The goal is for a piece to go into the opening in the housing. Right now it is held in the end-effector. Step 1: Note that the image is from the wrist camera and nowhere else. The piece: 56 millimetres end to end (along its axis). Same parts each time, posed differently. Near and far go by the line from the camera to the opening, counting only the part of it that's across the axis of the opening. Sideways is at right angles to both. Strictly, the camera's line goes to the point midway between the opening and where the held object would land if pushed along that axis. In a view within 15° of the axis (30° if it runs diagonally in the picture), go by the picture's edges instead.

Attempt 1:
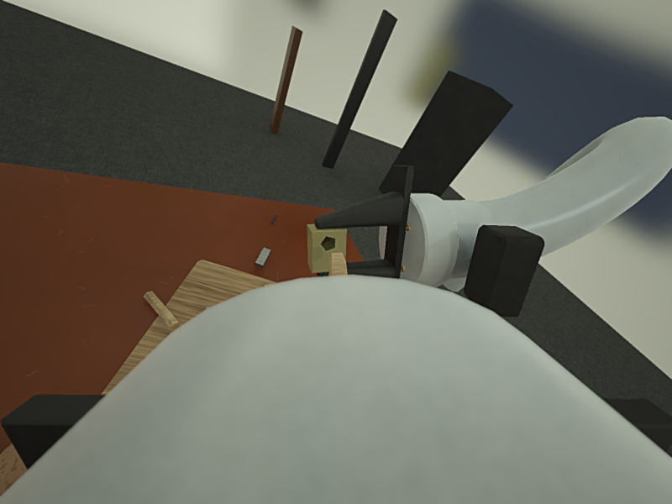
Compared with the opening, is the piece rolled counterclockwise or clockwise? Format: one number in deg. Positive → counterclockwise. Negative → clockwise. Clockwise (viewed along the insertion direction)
23

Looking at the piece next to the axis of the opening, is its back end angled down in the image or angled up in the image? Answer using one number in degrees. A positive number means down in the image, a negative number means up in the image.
-3

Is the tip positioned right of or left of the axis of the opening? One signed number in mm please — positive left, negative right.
-0.5
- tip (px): [337, 259]
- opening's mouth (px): [328, 243]
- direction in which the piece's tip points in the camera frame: [0.00, -0.31, 0.95]
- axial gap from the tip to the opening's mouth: 23.8 mm

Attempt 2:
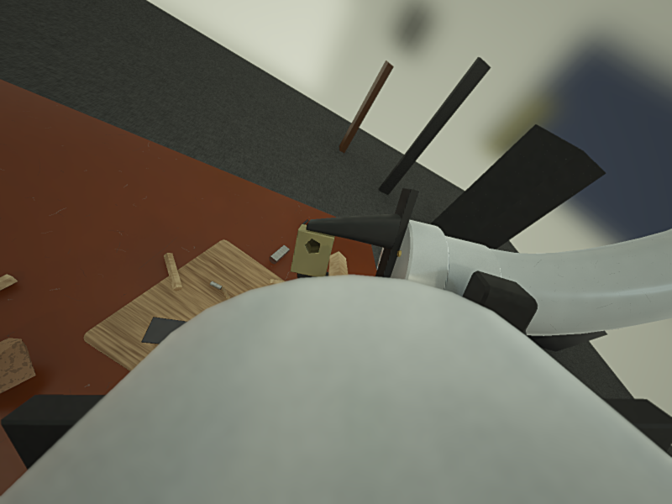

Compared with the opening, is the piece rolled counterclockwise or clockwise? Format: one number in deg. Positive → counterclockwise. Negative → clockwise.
-15

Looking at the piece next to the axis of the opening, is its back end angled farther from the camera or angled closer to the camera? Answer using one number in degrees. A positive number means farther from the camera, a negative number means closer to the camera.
0

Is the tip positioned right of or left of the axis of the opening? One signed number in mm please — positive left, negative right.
-17.7
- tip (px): [337, 259]
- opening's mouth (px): [312, 246]
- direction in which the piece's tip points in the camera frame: [0.00, -0.31, 0.95]
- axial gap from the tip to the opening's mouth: 20.2 mm

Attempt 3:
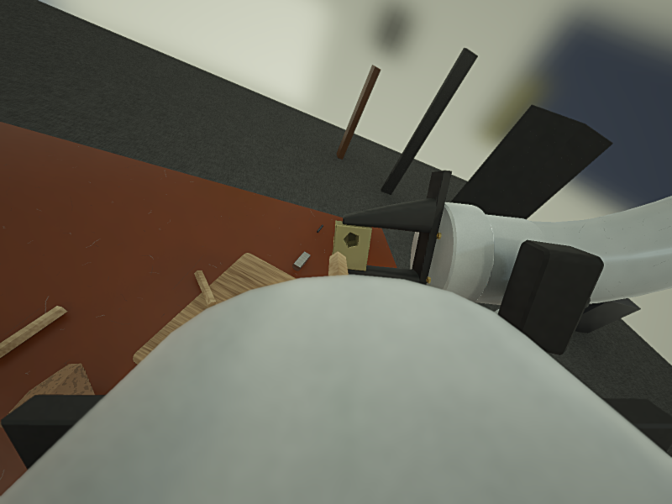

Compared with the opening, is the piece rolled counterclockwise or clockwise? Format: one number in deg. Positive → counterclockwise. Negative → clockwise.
-13

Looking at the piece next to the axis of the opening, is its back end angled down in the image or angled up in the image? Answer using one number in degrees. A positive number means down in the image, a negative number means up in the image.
2

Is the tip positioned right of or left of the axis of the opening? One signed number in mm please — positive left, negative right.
10.5
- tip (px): [337, 259]
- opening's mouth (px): [351, 240]
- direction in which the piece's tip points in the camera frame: [0.00, -0.31, 0.95]

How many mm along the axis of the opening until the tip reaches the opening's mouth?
Can't tell exactly when looking along the axis: about 17 to 35 mm. A look from the side would settle it.

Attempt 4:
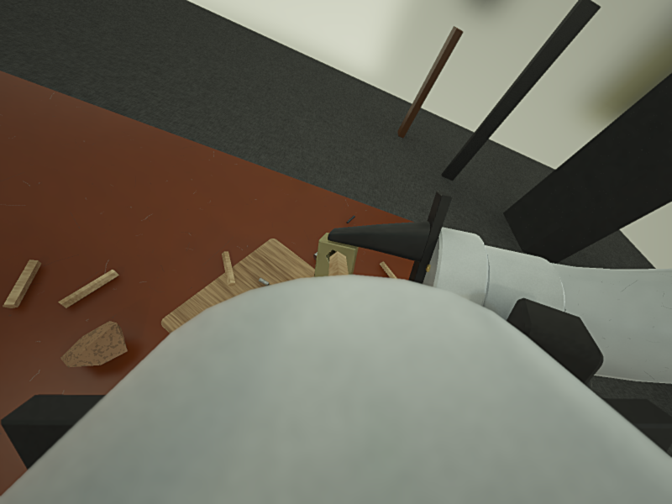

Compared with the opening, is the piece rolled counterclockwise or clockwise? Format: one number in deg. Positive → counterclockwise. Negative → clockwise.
-6

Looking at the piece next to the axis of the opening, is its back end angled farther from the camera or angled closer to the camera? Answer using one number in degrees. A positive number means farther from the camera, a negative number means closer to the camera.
-9

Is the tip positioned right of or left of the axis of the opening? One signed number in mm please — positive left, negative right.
-2.7
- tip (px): [337, 259]
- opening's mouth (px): [333, 257]
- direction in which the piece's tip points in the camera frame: [0.00, -0.31, 0.95]
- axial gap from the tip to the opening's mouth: 11.5 mm
